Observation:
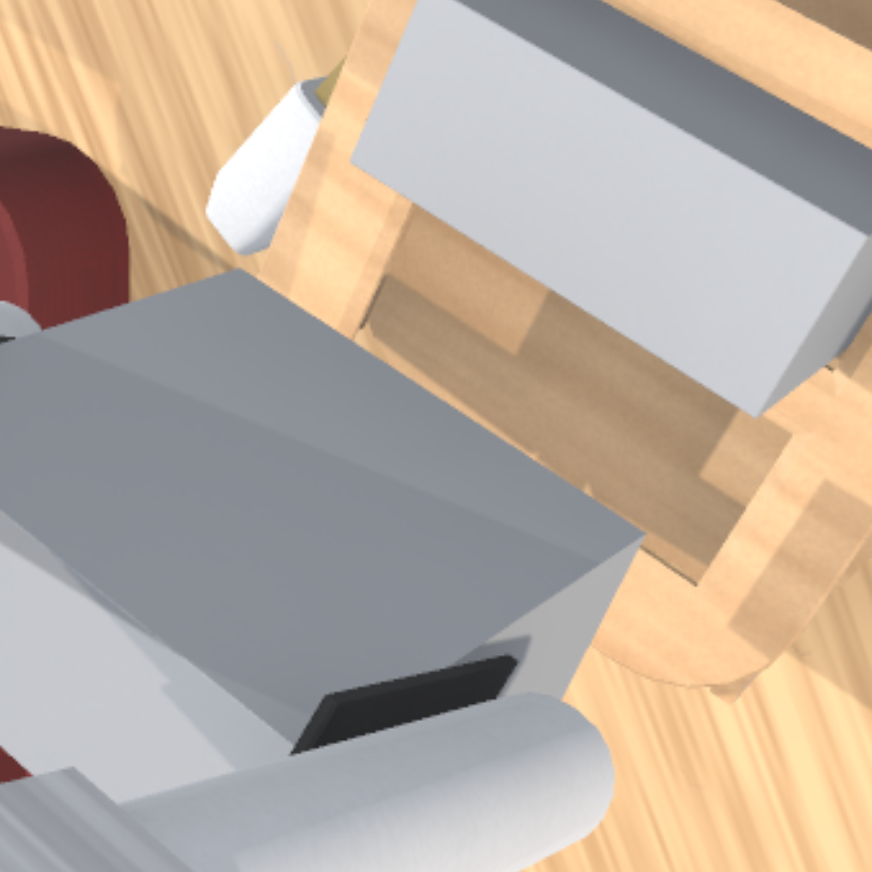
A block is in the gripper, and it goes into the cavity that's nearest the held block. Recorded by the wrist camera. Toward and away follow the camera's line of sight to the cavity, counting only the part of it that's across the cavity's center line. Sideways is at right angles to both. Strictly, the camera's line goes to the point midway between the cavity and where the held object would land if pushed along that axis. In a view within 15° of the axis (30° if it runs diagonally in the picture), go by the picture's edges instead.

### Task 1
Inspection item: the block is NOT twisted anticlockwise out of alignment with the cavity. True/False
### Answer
False
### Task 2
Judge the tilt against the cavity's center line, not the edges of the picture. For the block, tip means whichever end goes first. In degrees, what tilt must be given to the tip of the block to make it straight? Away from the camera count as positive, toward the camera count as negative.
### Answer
+4°
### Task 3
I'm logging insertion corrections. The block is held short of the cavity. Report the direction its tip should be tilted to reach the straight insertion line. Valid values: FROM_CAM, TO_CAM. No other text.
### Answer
FROM_CAM
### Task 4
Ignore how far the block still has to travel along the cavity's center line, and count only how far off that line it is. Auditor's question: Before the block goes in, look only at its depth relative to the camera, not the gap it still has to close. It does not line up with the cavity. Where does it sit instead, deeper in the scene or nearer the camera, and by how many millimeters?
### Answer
Nearer the camera, 1.2 mm
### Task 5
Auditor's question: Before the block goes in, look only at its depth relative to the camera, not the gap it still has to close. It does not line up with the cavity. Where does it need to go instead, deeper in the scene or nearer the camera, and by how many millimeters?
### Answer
Deeper in the scene, 1.2 mm
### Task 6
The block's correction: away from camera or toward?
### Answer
Away from the camera.
